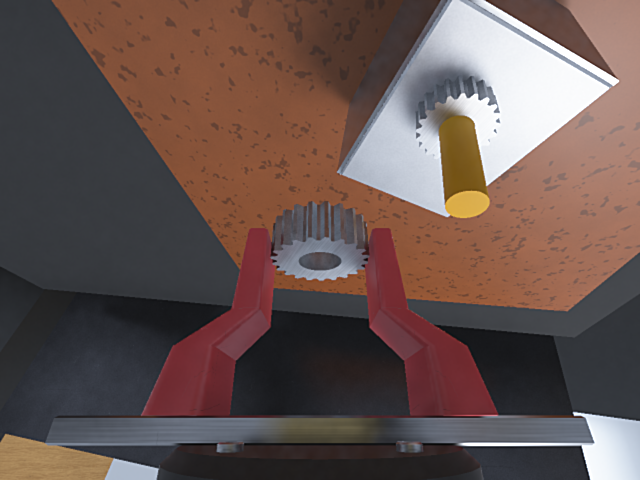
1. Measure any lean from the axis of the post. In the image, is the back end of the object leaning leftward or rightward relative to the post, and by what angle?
Rightward, 8°
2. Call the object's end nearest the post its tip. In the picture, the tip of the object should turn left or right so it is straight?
right
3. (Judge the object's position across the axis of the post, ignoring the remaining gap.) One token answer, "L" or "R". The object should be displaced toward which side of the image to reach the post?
R
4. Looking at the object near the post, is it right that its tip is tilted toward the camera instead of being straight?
Yes
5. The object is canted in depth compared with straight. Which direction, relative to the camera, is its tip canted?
Toward the camera
